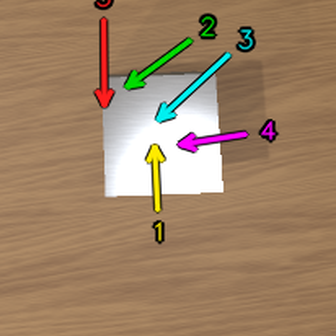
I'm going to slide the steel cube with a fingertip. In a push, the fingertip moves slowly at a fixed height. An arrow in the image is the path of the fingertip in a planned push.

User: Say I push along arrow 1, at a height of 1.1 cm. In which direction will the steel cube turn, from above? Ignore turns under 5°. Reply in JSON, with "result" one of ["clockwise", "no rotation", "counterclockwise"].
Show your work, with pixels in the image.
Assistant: The push goes from (157, 209) to (154, 147).
In the image, it goes mostly up.
The center of mass is at (156, 126). Projected to the push's height, it's at (153, 122).
The push's line passes through the center of mass.
Pushing up, through the center of mass, slides it with almost no turn.
Answer: {"result": "no rotation"}
